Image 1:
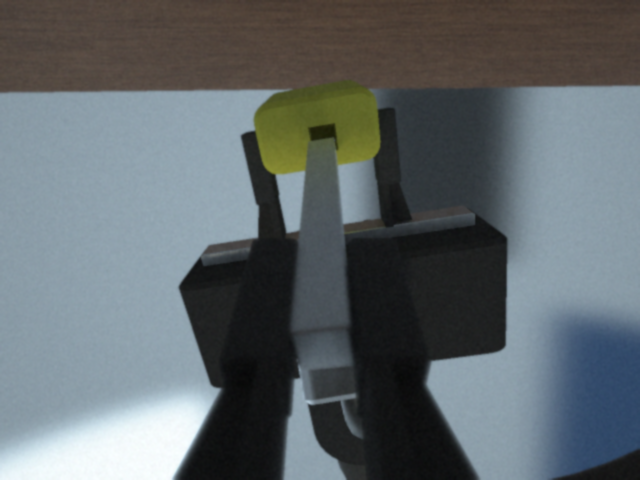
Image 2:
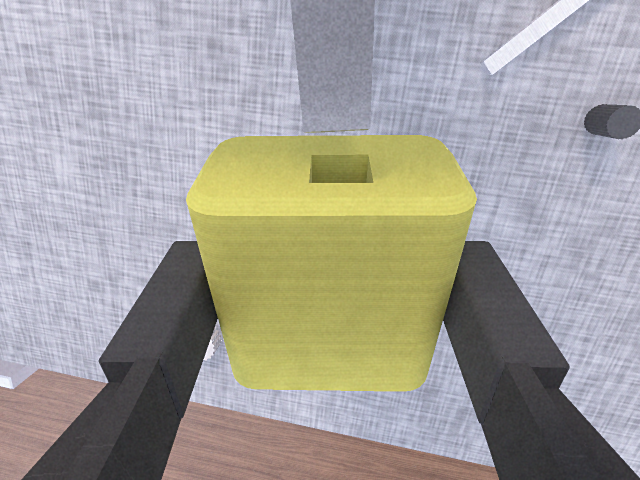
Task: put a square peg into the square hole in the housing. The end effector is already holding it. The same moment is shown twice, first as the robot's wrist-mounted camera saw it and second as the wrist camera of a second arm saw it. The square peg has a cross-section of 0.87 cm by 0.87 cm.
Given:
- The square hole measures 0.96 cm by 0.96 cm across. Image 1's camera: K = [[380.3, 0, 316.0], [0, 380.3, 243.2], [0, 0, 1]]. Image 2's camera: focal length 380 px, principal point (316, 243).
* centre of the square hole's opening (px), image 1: (323, 139)
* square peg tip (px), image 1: (323, 151)
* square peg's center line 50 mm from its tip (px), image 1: (323, 228)
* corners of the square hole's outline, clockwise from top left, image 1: (308, 127), (335, 122), (338, 150), (312, 154)
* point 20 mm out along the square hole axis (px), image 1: (325, 151)
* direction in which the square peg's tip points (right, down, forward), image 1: [0.01, -0.55, 0.84]
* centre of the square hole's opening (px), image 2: (340, 167)
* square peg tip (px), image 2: (336, 117)
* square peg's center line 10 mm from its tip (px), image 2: (333, 39)
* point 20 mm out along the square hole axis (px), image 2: (343, 23)
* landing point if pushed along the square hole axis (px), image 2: (335, 175)
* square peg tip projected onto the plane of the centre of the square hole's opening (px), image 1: (322, 146)
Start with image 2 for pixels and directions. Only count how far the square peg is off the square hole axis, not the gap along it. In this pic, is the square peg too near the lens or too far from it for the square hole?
Too near
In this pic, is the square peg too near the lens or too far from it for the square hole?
Too near
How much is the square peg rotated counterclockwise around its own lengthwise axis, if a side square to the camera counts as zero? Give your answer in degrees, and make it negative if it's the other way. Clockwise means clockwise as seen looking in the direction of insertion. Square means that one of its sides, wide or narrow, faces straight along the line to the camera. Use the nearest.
0.1
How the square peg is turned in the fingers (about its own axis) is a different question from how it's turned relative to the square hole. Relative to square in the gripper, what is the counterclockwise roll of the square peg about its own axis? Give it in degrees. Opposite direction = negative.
8.7
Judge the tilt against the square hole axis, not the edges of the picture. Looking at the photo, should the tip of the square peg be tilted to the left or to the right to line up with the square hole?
To the left.
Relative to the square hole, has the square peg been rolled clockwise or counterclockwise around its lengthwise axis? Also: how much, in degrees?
counterclockwise, 0.2 deg
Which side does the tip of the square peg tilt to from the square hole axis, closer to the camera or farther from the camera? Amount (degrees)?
farther, 7.0 deg
